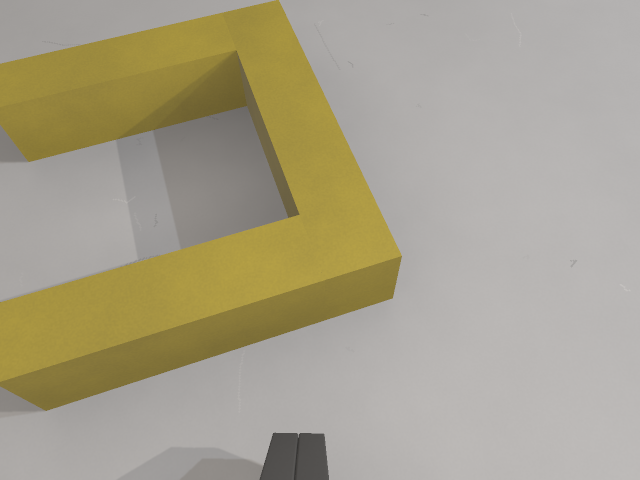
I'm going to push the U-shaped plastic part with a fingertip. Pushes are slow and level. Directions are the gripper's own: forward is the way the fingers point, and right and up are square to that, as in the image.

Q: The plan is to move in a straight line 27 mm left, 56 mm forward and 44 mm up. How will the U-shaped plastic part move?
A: It slides along with almost no turn.

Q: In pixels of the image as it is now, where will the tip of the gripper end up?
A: (229, 235)

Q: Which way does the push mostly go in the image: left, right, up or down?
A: up

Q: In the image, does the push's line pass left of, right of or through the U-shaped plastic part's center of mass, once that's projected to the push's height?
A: Through it
